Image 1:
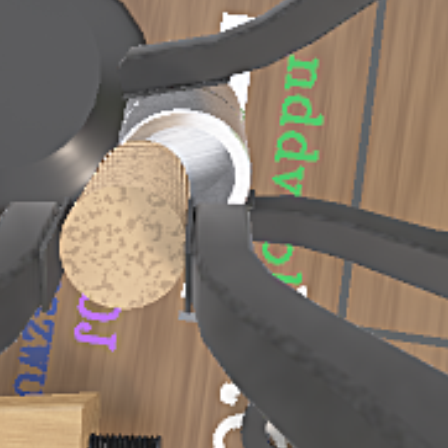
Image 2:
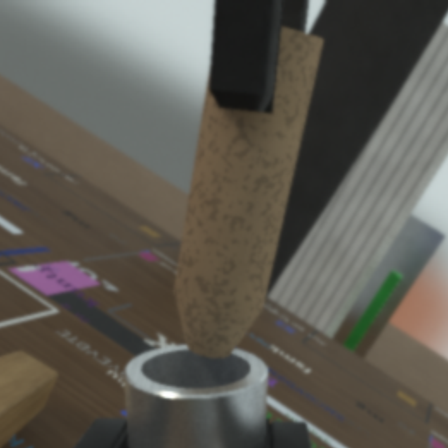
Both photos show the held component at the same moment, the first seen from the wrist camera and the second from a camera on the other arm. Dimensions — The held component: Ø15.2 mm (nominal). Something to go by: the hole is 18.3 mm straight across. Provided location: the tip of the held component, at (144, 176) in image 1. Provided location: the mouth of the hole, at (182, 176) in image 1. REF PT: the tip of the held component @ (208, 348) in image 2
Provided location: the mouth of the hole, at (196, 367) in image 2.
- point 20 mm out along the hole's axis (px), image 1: (181, 223)
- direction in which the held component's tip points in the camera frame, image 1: [-0.01, -0.18, 0.98]
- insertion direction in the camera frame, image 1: [-0.01, -0.36, 0.93]
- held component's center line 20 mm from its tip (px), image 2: (230, 234)
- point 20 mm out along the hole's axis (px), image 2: (194, 245)
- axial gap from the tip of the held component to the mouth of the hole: 1 mm
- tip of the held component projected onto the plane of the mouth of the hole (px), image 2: (209, 354)
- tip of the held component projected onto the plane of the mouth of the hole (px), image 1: (145, 174)
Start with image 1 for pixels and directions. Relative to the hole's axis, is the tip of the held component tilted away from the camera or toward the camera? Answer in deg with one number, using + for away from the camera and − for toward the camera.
11
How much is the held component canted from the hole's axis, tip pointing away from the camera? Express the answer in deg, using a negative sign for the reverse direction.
11
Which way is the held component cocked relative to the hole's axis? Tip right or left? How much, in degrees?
1° right
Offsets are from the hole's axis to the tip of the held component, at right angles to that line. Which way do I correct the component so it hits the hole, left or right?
right
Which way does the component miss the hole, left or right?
left
